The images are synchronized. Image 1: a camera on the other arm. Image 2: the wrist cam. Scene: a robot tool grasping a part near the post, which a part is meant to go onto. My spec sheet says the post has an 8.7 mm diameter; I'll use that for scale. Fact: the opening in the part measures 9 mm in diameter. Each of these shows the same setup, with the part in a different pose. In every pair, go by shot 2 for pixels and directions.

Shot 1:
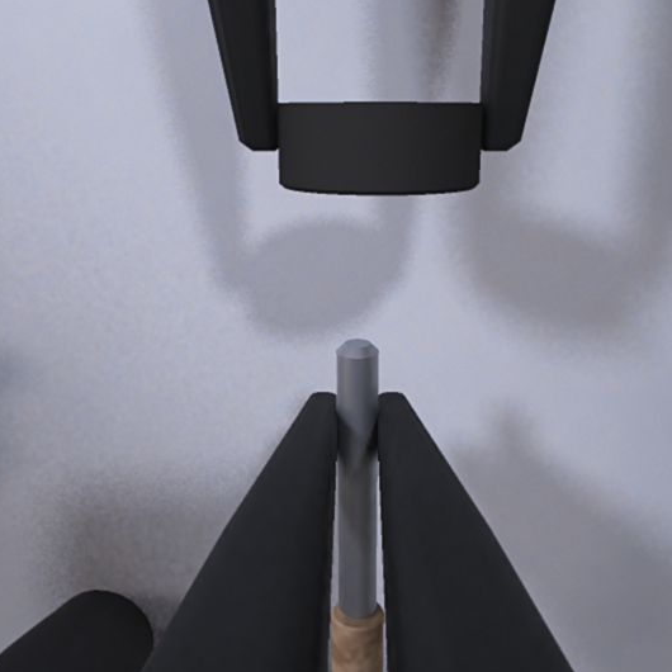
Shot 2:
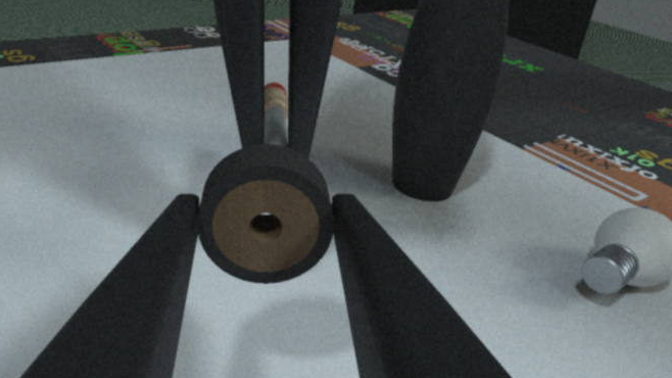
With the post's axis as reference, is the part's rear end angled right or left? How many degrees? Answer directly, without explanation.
Left, 0.1 degrees
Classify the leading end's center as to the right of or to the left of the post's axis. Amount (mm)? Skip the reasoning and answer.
Left, 4 mm
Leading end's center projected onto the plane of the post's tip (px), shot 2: (265, 159)

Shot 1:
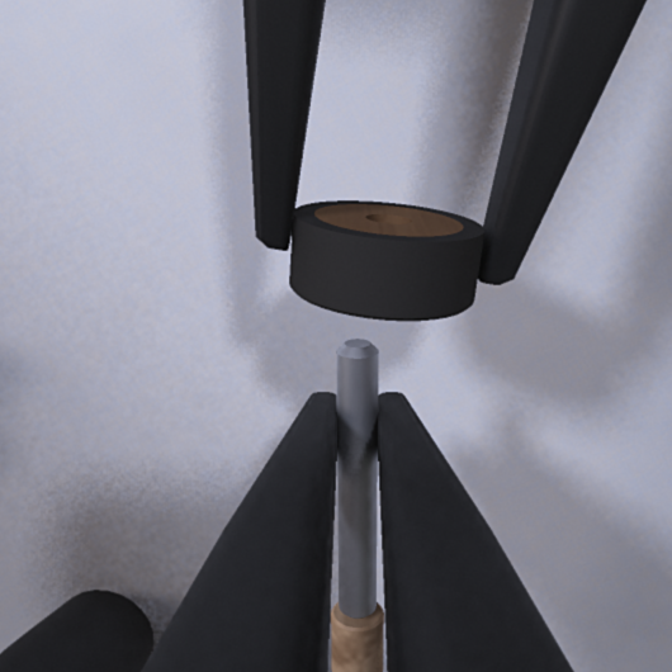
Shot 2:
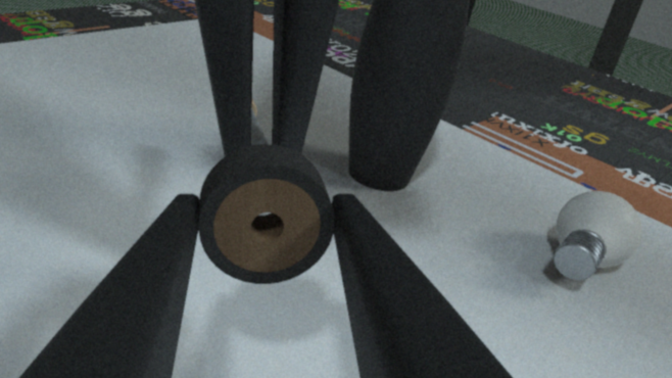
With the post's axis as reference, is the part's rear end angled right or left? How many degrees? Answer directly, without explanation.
Left, 4.6 degrees
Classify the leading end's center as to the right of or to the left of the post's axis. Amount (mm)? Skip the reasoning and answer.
Left, 4 mm
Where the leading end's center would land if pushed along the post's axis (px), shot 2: (256, 184)

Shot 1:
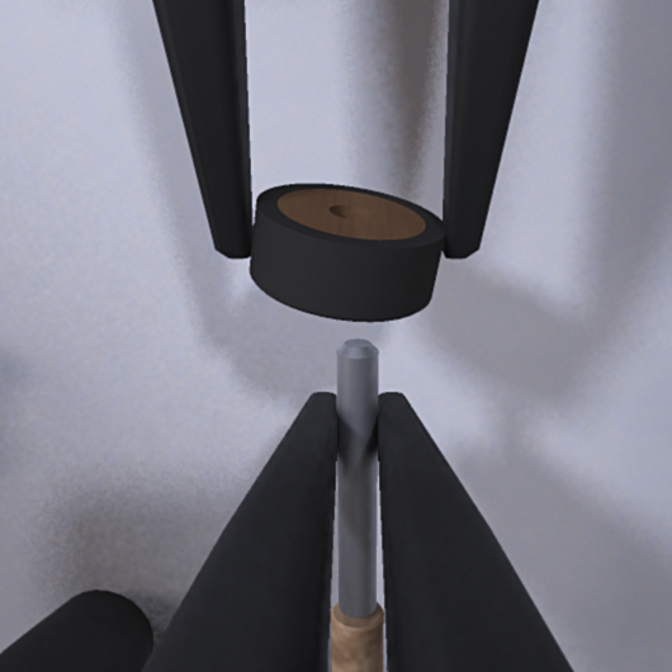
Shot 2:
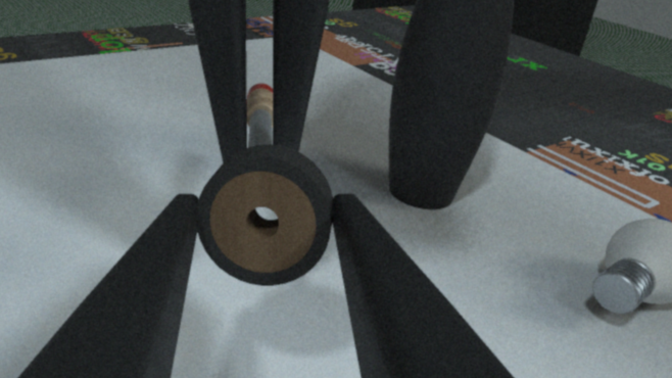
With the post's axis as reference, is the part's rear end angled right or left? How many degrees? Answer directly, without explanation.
Left, 9.0 degrees
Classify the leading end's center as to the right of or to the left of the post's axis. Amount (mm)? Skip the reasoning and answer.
Right, 3 mm
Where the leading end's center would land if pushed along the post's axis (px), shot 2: (270, 187)

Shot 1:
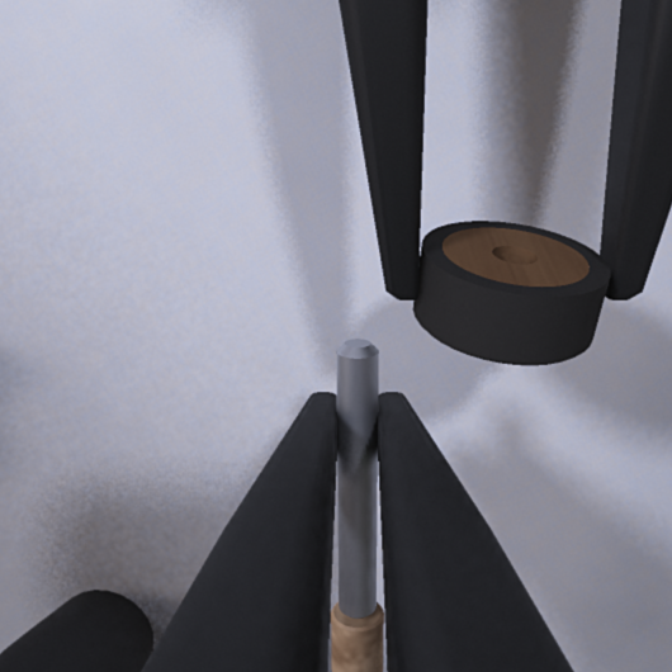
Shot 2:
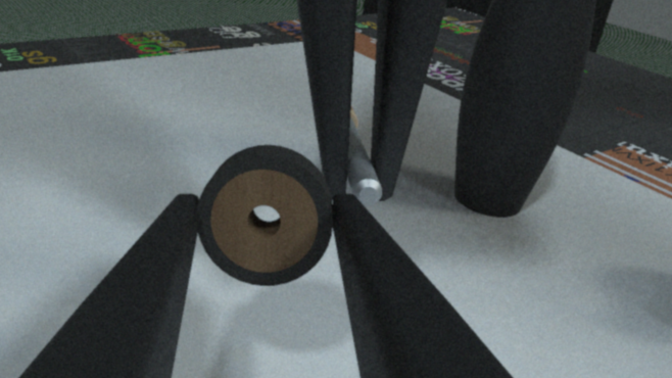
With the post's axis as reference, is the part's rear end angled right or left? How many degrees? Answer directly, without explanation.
Left, 3.2 degrees
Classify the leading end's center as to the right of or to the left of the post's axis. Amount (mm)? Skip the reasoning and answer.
Left, 29 mm
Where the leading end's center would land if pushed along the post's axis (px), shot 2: (268, 200)

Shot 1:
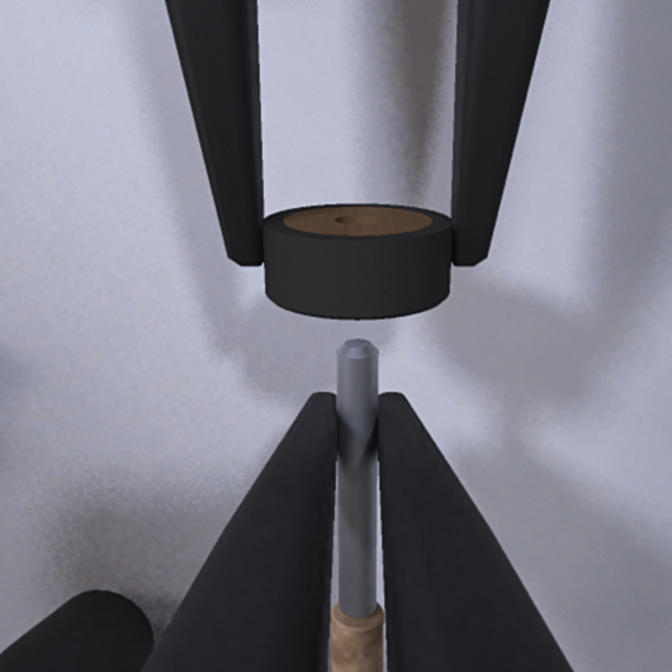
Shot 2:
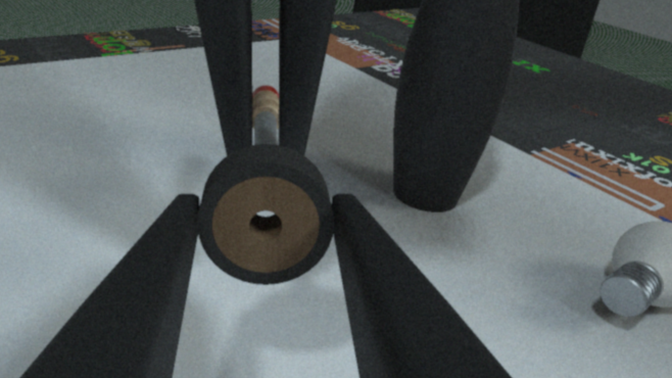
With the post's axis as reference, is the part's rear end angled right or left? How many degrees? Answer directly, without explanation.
0.0 degrees
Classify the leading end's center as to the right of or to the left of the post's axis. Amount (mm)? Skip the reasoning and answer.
0 mm
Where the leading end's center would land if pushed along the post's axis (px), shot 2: (265, 187)

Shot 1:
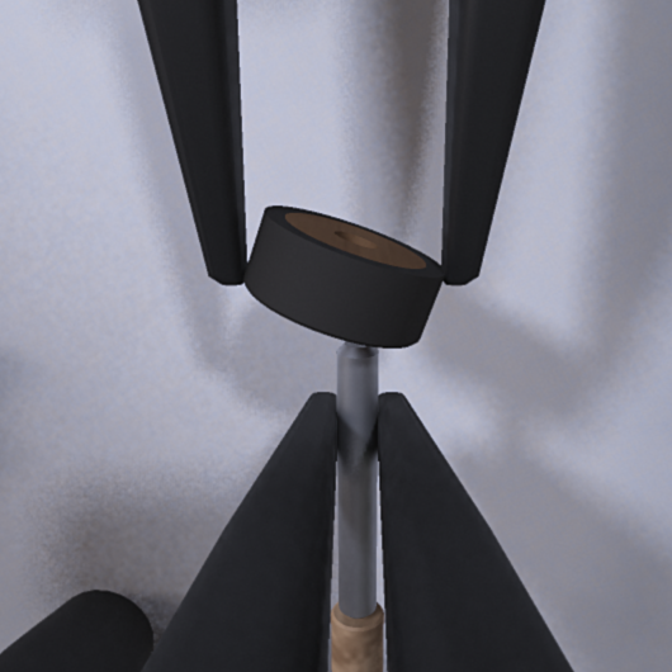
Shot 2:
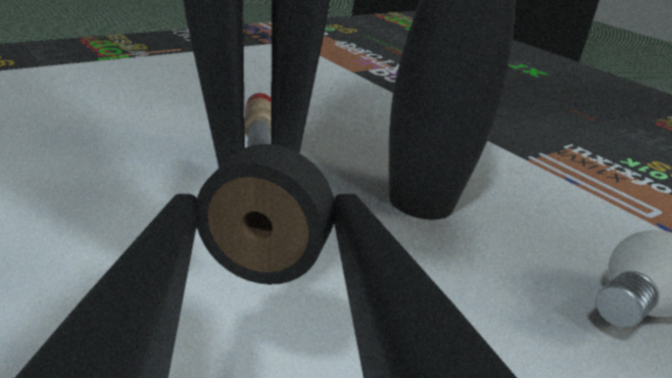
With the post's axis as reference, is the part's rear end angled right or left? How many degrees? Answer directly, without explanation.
Left, 19.2 degrees
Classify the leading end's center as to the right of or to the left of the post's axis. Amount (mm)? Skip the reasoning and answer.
Right, 5 mm
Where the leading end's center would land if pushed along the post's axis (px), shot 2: (273, 190)
